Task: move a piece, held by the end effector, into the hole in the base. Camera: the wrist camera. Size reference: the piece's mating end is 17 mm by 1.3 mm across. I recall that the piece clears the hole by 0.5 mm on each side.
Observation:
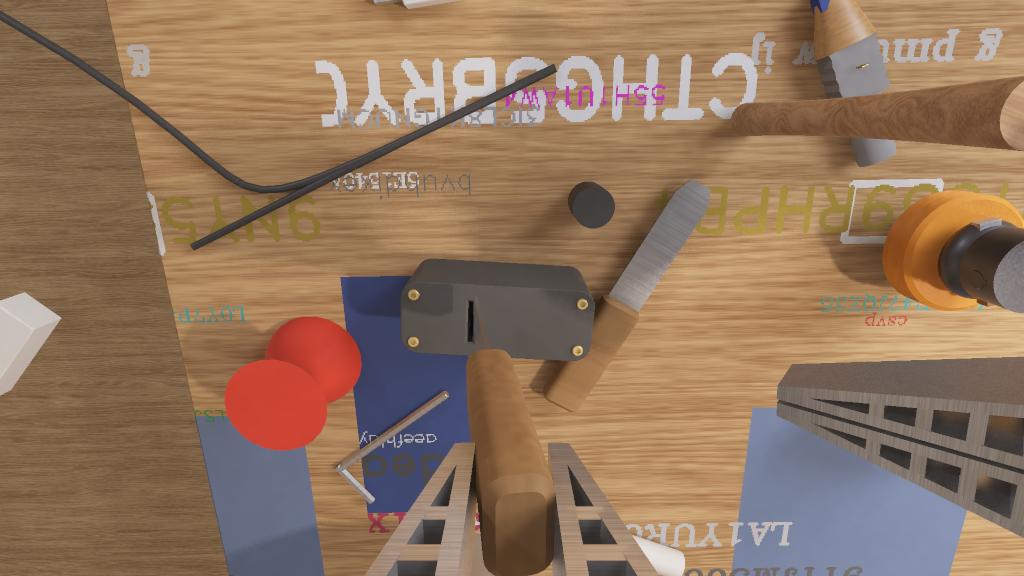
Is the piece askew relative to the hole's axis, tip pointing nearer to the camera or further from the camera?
Further
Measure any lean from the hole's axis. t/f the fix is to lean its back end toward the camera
false
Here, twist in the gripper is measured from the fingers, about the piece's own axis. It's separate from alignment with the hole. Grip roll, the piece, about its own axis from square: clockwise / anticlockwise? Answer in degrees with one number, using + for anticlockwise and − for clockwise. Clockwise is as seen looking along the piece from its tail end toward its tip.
+0.2
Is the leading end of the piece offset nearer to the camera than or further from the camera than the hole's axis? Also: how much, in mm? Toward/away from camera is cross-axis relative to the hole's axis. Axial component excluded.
Nearer, 9 mm
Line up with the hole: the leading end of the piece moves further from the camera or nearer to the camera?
Further
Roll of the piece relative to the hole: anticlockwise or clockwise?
Anticlockwise
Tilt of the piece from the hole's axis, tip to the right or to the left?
Left
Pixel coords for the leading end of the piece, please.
(474, 312)
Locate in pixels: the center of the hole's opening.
(470, 322)
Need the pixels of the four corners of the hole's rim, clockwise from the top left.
(468, 301), (473, 302), (472, 342), (466, 342)
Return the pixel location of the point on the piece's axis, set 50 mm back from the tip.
(484, 361)
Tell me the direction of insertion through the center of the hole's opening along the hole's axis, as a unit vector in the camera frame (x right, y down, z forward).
[0.00, -0.29, 0.96]
